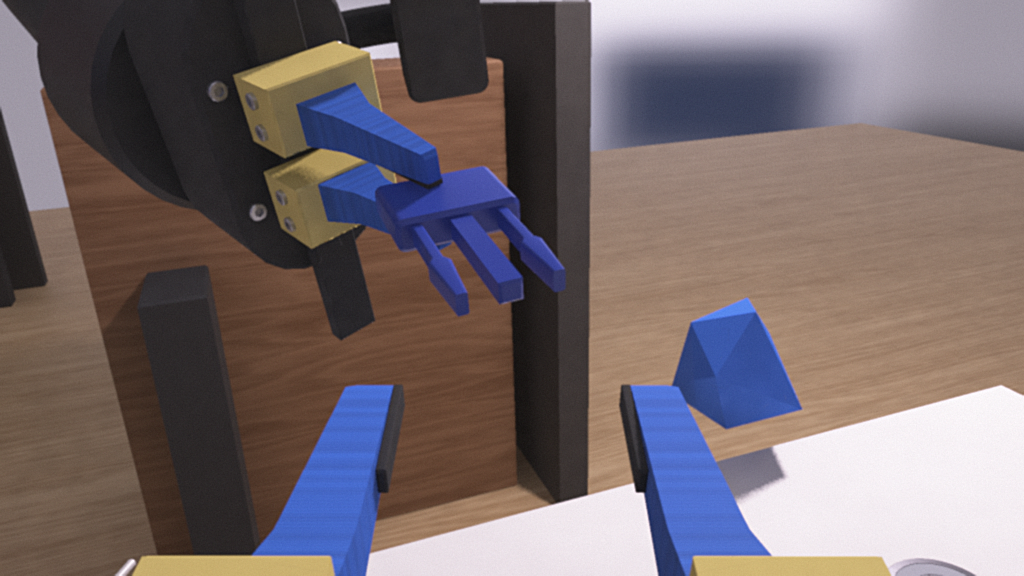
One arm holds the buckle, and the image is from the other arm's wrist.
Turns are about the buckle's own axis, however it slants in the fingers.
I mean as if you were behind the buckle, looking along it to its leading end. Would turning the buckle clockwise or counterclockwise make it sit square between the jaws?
clockwise
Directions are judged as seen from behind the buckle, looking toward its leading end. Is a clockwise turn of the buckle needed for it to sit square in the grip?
yes
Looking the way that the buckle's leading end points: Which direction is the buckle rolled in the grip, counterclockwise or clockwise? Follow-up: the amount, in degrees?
counterclockwise, 4°
